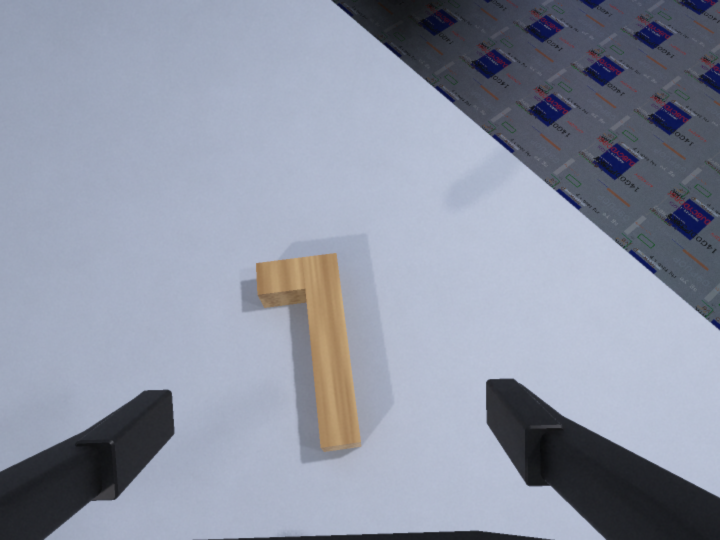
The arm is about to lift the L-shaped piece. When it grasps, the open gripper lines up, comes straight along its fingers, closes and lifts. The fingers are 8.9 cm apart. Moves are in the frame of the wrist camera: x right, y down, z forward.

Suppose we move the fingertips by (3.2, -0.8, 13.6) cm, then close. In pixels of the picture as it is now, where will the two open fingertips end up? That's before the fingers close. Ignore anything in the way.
(322, 328) and (482, 323)

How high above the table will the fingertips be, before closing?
0.9 cm

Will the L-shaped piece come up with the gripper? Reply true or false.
false
